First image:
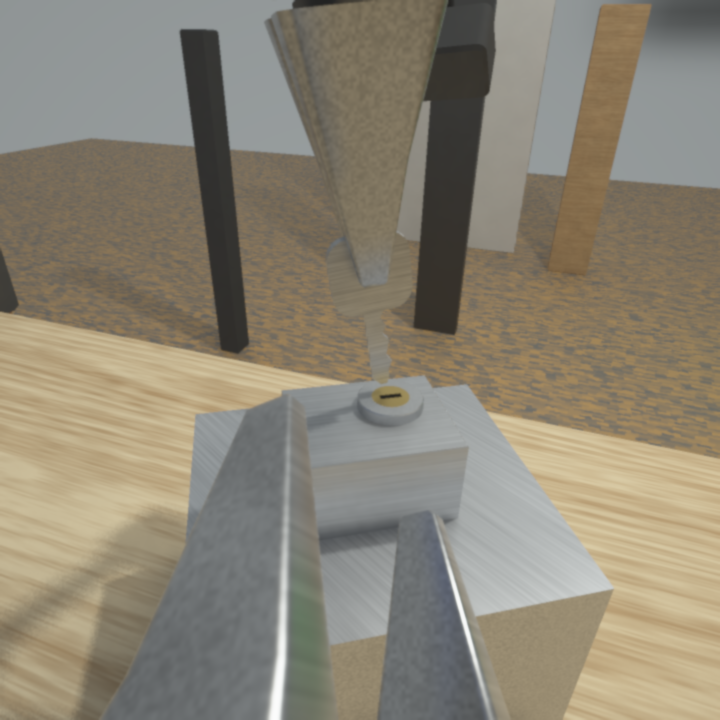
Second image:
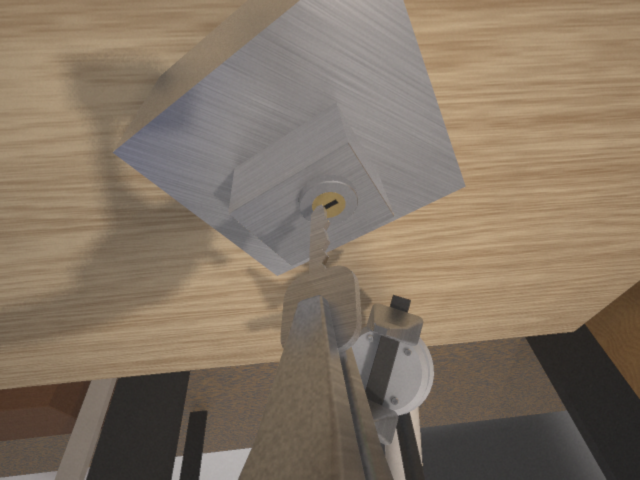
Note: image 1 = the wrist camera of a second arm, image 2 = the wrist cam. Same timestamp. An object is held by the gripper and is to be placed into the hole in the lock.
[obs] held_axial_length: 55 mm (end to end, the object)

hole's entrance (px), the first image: (390, 396)
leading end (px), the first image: (383, 381)
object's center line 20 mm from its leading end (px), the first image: (377, 333)
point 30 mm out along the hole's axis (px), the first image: (394, 319)
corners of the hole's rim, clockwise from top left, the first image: (379, 395), (400, 393), (402, 397), (380, 399)
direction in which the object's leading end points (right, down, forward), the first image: [0.13, 0.82, 0.55]
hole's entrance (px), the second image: (328, 205)
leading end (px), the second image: (320, 207)
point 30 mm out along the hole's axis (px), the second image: (339, 265)
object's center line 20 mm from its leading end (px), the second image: (320, 250)
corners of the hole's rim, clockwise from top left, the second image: (318, 208), (335, 199), (338, 202), (322, 211)
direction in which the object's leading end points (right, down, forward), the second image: [0.01, -0.81, 0.59]
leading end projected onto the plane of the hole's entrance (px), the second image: (319, 200)
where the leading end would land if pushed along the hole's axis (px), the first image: (383, 390)
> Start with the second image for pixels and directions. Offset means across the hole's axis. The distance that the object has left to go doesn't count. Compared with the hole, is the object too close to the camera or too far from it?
Too close
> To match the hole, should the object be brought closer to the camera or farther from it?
Farther
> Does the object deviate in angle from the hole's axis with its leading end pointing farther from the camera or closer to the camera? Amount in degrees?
5° closer
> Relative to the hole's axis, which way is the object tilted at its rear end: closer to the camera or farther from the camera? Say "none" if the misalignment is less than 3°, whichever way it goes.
farther
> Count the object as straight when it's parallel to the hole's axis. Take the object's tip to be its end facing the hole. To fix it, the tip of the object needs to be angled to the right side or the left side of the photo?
It needs to be angled to the left side.
